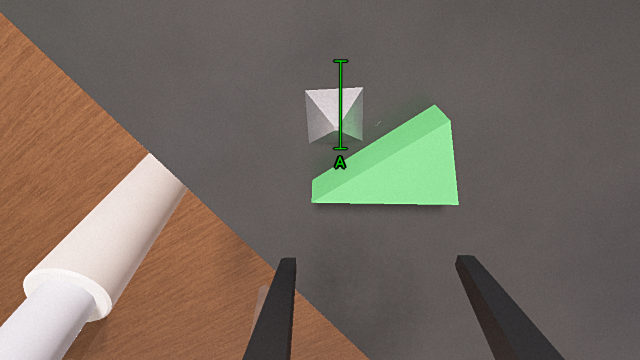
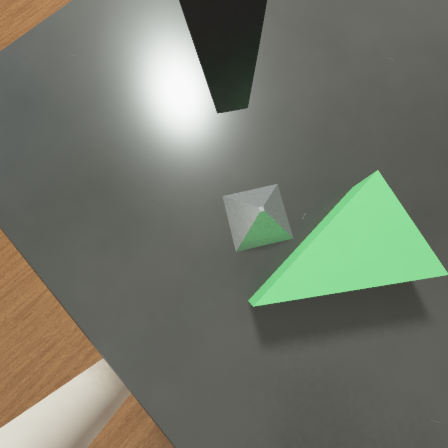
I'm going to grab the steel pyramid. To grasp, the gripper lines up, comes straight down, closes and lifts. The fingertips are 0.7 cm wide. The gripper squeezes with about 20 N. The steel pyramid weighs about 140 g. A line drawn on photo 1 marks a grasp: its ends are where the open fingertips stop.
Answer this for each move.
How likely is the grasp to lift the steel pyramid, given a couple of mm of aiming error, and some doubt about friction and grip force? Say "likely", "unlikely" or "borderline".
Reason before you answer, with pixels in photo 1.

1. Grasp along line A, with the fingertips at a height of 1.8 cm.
Open fingertips: [340, 61] and [340, 148]
Way in: clear.
The fingers overlap it by 0.6 cm from their tips.
They meet a corner or a slope.
That's too steep for friction to hold.
Answer: unlikely
